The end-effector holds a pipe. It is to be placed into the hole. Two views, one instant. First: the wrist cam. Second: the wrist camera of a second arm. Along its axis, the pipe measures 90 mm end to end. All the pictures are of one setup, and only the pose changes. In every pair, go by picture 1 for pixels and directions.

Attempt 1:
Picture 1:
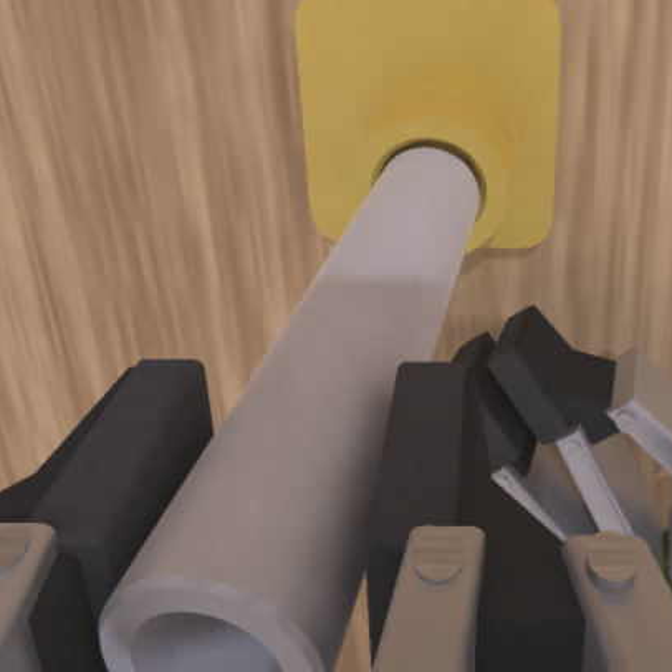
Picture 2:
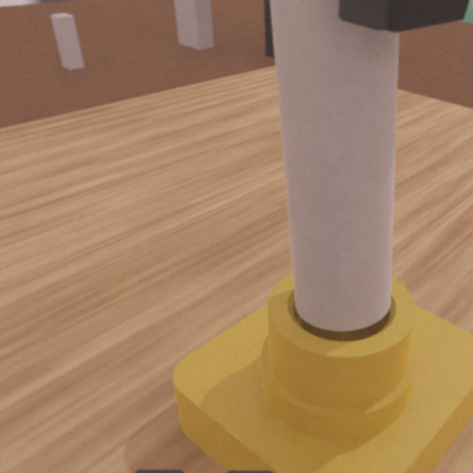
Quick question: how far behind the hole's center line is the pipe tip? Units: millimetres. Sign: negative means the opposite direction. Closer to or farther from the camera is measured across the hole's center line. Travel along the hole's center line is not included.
0.0

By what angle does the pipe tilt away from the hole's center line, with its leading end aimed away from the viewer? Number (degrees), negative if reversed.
-2

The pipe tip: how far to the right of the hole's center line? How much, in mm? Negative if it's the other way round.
0.3

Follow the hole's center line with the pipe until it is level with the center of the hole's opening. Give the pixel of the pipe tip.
(429, 191)

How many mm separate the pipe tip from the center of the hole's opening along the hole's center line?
1.1 mm

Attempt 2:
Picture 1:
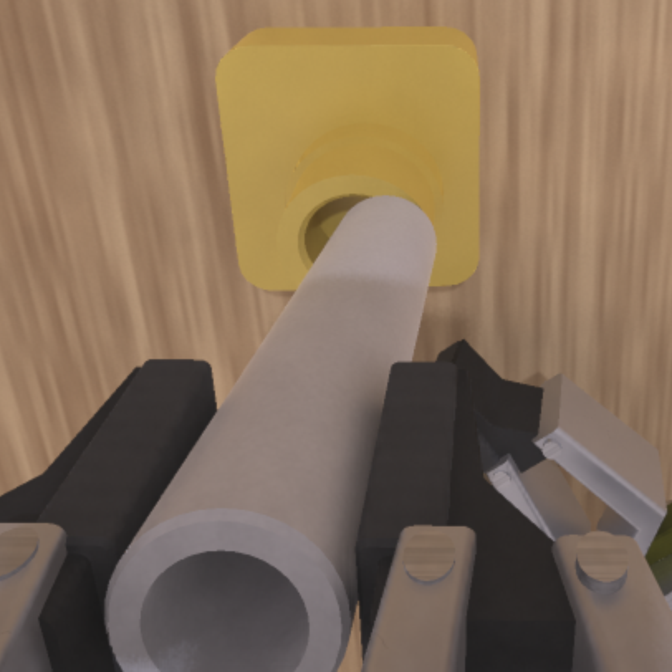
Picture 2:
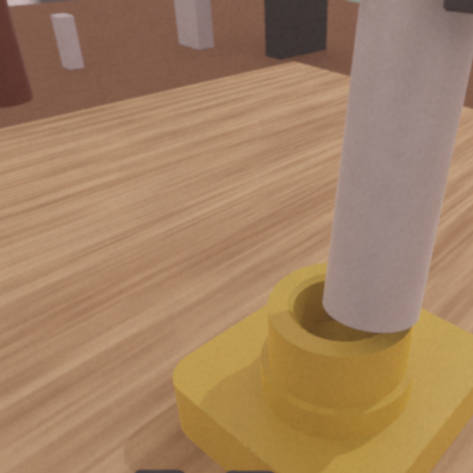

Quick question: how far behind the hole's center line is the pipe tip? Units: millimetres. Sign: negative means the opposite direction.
-3.0

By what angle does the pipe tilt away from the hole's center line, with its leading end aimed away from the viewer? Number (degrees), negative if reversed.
10

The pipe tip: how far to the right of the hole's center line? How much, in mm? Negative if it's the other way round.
6.7

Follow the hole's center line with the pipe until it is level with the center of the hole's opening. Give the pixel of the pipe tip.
(387, 238)

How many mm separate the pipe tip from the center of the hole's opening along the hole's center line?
2.4 mm
